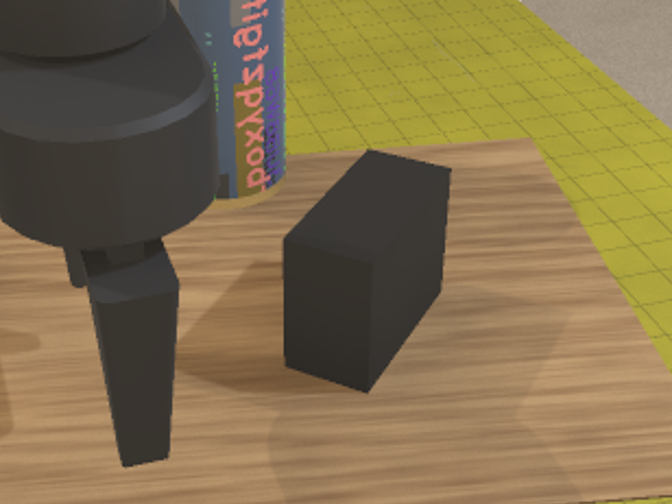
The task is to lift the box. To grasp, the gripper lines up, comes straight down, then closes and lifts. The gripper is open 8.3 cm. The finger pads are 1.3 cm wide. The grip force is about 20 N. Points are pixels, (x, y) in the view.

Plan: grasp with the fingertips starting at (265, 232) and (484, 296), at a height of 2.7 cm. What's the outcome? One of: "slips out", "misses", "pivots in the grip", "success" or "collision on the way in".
success
